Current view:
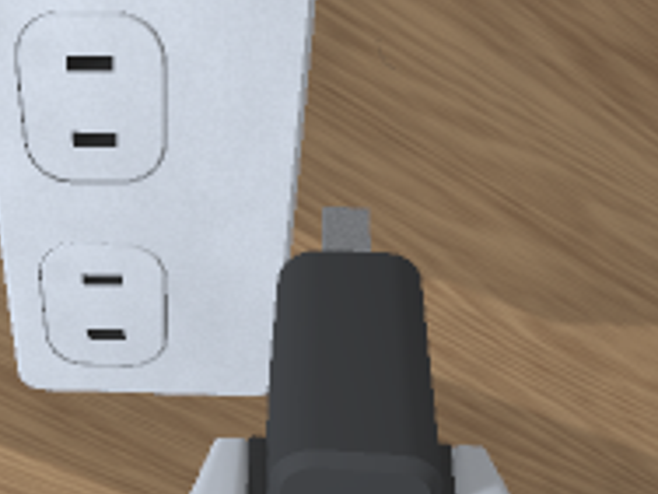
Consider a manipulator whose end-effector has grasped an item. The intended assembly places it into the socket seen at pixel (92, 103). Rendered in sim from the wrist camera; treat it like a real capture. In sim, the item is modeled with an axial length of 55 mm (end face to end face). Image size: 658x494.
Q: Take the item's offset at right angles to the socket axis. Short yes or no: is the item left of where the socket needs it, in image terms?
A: No

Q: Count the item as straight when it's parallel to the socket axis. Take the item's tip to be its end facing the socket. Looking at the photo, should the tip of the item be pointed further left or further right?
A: It should be pointed further left.

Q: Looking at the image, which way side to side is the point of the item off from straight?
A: Right

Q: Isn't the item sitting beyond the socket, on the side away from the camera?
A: Yes

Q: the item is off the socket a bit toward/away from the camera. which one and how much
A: away, 9 mm
